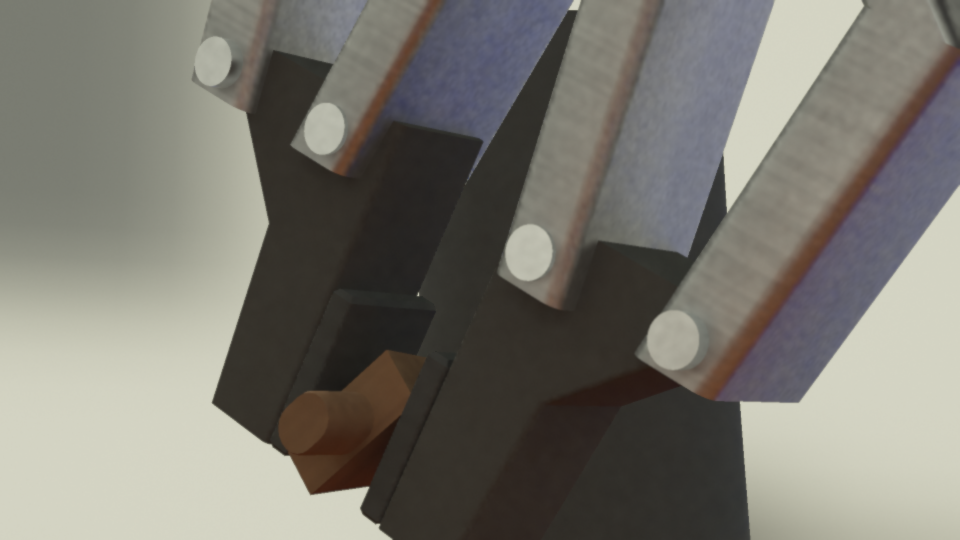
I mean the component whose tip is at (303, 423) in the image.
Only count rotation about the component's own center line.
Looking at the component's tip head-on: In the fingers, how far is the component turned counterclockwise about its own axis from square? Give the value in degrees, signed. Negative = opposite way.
-26
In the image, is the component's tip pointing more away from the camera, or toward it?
Toward
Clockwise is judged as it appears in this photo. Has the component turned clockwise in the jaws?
Yes
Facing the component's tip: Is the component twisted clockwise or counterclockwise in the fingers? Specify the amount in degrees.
26 degrees clockwise
